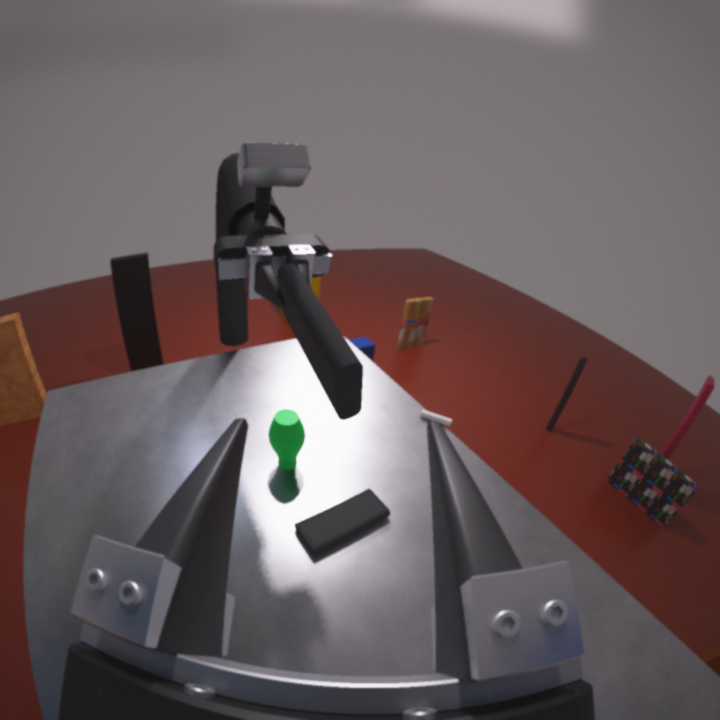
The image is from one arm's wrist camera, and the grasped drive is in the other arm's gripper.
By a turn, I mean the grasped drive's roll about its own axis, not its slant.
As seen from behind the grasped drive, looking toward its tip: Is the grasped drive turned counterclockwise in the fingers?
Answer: no
